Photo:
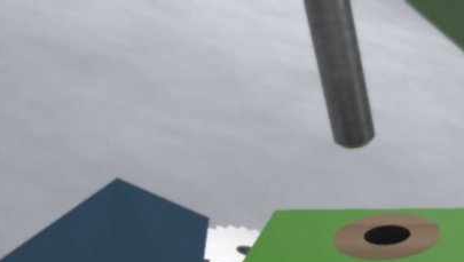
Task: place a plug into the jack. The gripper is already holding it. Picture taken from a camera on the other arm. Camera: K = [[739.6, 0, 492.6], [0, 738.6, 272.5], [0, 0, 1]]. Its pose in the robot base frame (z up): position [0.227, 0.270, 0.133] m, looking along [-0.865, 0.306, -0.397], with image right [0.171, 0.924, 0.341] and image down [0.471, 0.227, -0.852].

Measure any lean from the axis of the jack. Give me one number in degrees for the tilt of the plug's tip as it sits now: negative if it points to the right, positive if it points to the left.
-5°
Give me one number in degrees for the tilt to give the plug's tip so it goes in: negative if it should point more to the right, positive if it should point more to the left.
+5°
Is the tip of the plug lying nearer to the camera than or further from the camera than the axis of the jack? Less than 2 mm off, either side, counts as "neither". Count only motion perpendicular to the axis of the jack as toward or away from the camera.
neither
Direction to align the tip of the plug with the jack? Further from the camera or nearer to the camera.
Nearer
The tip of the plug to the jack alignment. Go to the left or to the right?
Right
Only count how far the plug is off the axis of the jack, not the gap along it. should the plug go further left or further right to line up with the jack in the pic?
further right
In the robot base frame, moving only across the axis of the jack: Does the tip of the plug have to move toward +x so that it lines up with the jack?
Yes
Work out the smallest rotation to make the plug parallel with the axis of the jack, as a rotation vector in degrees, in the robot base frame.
[-5, -2, -1]
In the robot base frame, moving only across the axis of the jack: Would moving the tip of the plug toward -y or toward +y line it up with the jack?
+y
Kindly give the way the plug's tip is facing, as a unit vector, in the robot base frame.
[-0.05, 0.44, -0.90]
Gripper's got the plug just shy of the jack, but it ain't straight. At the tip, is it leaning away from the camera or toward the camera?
Away
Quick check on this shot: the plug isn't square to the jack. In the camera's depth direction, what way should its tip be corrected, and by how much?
Toward the camera, 3°
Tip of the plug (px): (355, 143)
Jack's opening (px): (387, 235)
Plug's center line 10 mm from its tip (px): (334, 38)
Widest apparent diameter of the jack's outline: 47 px
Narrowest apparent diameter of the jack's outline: 20 px
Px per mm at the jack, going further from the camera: 4.3
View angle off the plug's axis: 69°
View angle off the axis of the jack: 65°
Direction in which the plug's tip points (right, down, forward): [0.09, 0.84, 0.53]
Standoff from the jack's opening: 9.4 mm
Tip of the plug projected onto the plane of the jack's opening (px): (365, 231)
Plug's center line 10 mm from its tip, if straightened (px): (344, 36)
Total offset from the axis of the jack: 2.6 mm
